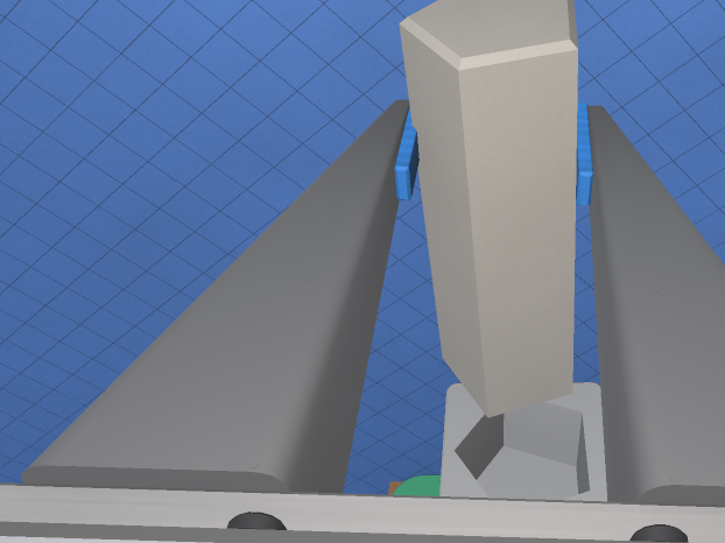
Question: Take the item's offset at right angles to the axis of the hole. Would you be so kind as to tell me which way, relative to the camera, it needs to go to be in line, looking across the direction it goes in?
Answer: Toward the camera
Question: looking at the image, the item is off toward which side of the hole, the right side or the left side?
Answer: the left side
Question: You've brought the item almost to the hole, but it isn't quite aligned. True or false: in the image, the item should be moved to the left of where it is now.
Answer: False
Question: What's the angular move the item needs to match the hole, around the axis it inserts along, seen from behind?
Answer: 2.4 degrees counterclockwise
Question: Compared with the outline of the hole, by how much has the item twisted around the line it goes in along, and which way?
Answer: Clockwise, 2.4°.
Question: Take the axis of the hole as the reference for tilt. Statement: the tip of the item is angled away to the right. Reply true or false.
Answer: true
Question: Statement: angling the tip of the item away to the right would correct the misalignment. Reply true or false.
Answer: false
